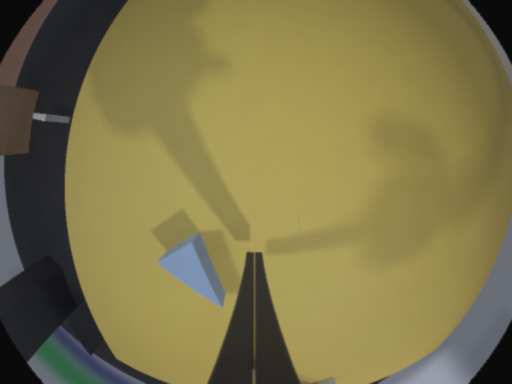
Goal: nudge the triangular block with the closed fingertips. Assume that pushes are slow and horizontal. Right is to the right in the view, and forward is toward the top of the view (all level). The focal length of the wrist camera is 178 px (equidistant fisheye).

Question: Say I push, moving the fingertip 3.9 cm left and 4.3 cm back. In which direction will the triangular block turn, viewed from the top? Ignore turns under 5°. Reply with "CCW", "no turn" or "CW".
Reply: CW

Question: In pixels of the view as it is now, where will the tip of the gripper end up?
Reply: (202, 302)
